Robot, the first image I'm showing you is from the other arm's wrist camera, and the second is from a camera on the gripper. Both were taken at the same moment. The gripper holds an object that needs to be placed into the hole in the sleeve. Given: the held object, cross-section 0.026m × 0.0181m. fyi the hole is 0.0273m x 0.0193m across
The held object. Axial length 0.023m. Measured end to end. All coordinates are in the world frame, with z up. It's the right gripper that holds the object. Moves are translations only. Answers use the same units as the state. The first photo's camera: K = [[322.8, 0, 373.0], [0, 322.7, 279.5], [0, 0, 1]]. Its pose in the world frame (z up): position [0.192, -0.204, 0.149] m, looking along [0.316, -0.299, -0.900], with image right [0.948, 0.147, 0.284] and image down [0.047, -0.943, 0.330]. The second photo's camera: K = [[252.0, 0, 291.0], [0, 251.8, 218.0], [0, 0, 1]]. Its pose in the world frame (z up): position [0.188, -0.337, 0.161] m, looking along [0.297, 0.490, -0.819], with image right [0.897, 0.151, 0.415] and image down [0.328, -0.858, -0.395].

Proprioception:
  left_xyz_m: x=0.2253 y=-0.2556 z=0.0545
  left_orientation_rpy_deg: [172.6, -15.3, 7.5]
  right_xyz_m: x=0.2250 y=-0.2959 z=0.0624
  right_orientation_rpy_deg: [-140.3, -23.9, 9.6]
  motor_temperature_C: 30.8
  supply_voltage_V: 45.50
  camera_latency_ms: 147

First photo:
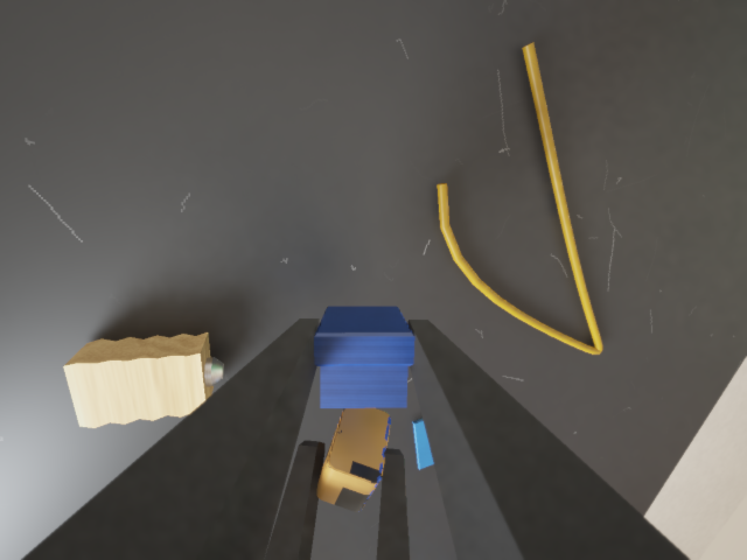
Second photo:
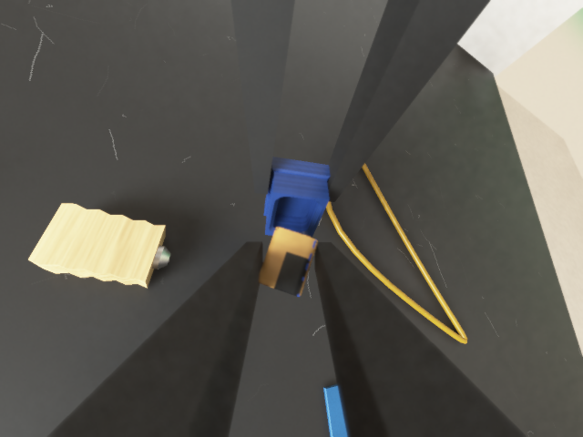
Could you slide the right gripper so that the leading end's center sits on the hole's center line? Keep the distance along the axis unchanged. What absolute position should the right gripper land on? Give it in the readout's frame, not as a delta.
x=0.2270 y=-0.2971 z=0.0555
